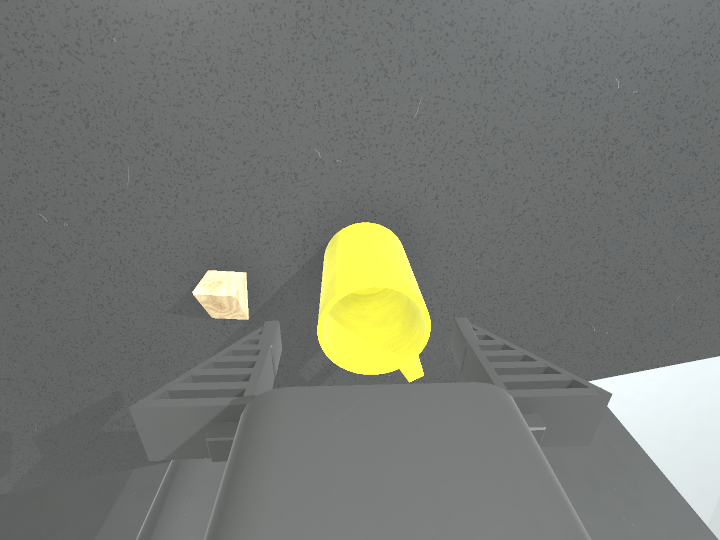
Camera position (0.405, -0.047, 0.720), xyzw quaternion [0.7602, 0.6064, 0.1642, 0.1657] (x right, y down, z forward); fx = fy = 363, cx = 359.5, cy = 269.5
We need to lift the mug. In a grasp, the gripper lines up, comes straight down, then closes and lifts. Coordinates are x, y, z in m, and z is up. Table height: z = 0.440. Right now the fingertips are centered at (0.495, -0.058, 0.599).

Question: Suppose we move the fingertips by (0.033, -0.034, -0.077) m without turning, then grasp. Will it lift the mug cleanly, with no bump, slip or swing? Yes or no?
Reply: Yes

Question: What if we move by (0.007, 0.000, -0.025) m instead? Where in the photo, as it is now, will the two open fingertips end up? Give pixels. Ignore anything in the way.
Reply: (293, 313) and (438, 311)

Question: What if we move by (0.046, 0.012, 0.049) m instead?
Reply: (336, 522) and (537, 513)

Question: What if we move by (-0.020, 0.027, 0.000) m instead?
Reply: (332, 278) and (513, 276)

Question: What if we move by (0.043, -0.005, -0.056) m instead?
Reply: (307, 335) and (424, 333)

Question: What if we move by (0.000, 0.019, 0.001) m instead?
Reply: (326, 326) and (497, 323)

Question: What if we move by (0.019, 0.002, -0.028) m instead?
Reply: (305, 330) and (444, 327)

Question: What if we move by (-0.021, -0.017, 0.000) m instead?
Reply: (221, 300) and (403, 298)

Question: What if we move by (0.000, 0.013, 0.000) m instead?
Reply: (312, 328) and (482, 325)
